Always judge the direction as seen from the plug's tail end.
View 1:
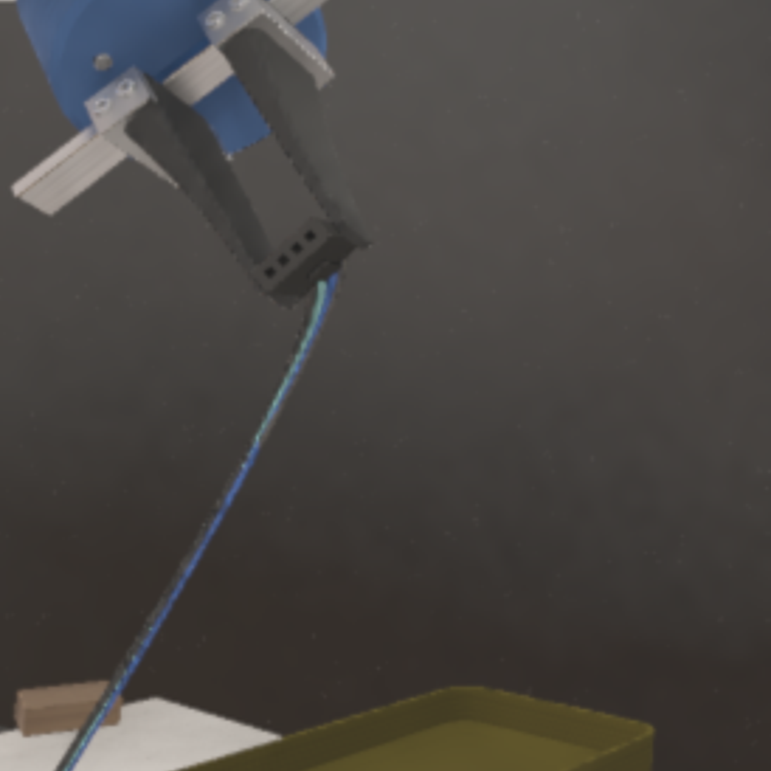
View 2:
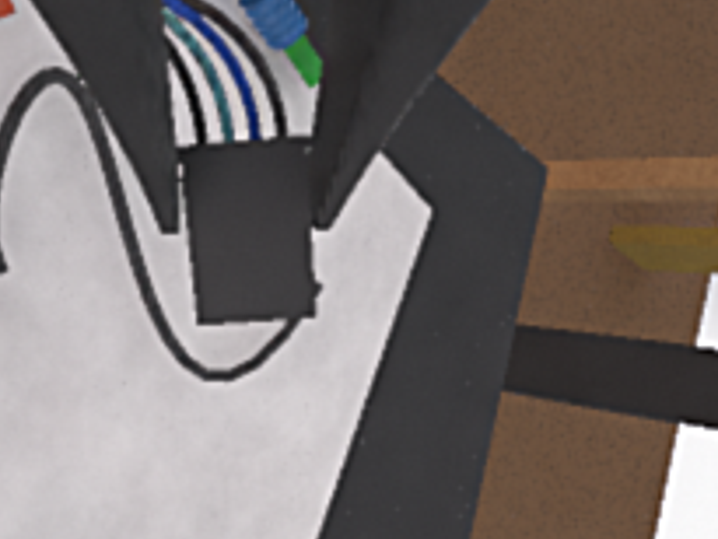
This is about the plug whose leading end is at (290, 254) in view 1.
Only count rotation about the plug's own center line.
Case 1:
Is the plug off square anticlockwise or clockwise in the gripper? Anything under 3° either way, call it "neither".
clockwise
